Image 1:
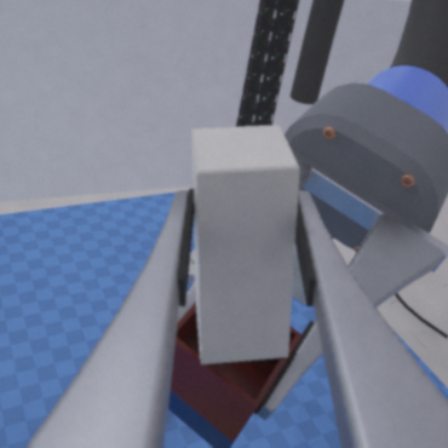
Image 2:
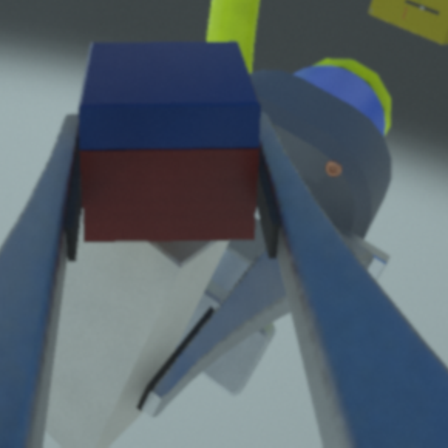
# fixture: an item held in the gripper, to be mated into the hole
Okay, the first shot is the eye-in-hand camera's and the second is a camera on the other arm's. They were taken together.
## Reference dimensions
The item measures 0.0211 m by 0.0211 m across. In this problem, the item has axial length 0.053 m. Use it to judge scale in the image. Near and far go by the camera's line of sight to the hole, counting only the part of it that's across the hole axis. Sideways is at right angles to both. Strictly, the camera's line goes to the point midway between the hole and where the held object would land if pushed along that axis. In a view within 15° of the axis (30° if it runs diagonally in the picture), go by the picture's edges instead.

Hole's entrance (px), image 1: (237, 334)
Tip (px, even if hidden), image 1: (239, 329)
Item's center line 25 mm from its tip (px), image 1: (240, 249)
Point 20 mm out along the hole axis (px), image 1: (264, 286)
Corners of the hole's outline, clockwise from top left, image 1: (223, 279), (296, 334), (255, 400), (173, 334)
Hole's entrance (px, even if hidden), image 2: (166, 194)
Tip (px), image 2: (166, 211)
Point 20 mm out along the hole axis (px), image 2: (166, 285)
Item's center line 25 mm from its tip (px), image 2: (122, 309)
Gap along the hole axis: 6 mm
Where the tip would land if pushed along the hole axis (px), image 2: (166, 185)
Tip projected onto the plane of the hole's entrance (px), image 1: (232, 342)

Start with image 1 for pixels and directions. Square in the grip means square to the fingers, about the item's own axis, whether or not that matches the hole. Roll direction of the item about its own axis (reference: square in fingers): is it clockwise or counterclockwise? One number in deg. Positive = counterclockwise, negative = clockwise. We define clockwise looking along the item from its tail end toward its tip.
6

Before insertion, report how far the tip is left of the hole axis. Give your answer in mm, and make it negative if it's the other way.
0

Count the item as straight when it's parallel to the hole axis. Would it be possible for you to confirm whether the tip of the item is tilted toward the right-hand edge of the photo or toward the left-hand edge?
It is tilted toward the right-hand edge.

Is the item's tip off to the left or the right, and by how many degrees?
The right, 21°

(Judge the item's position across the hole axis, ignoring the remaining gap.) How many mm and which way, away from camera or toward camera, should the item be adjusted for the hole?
3 mm away from the camera.

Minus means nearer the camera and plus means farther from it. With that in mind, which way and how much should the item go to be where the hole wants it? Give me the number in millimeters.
+3 mm

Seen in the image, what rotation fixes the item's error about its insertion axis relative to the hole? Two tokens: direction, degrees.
clockwise 36

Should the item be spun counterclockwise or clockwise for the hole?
Clockwise
